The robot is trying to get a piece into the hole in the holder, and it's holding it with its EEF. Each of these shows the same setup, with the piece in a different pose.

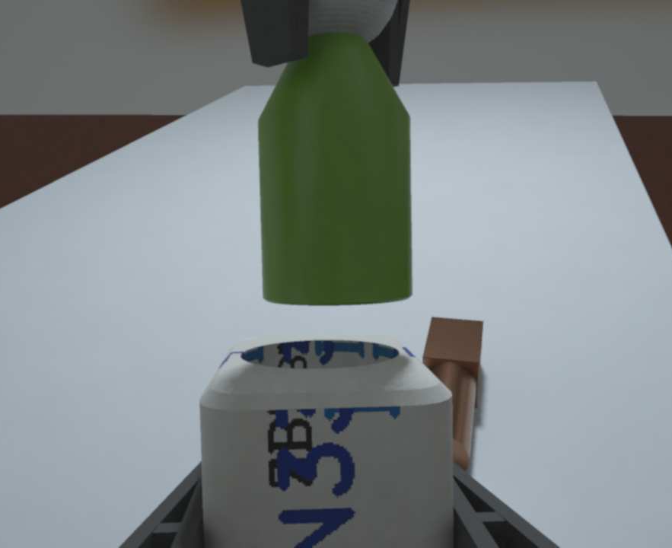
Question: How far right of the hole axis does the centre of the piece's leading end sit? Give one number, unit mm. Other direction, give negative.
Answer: 3.5
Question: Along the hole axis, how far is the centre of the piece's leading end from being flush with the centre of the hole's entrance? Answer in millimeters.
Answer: 10.6 mm

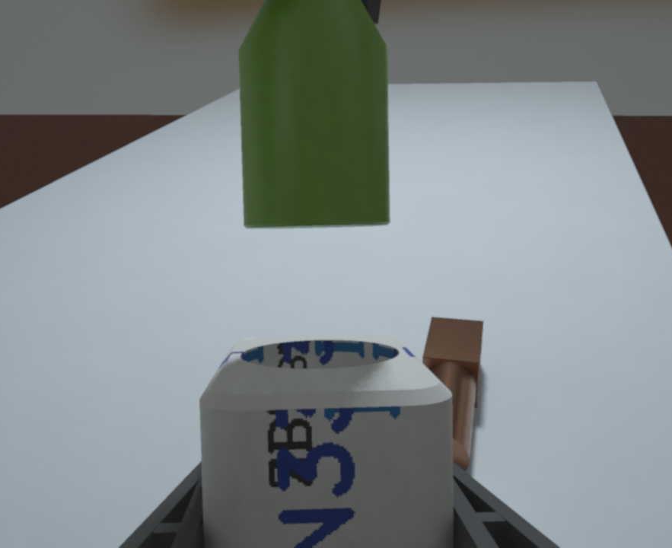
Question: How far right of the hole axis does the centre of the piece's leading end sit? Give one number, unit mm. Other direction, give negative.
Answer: 0.0
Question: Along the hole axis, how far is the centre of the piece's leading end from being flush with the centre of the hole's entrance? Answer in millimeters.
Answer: 23.6 mm

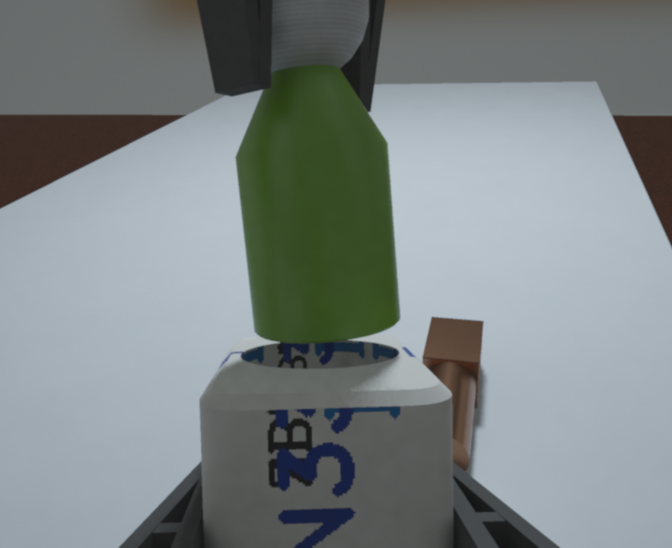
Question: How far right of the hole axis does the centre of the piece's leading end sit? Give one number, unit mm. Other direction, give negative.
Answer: 1.5
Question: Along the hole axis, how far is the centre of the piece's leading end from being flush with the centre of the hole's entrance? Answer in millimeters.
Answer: 5.5 mm
